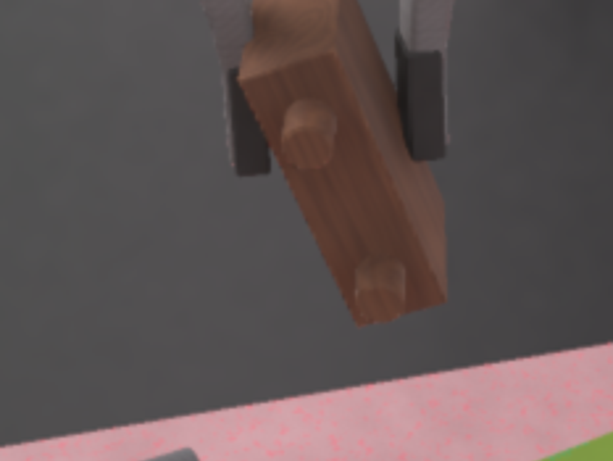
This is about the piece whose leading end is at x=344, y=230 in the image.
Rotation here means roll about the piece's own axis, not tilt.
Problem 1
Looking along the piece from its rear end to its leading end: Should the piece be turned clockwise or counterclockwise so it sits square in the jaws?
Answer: counterclockwise

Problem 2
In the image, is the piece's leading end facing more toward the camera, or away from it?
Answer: toward
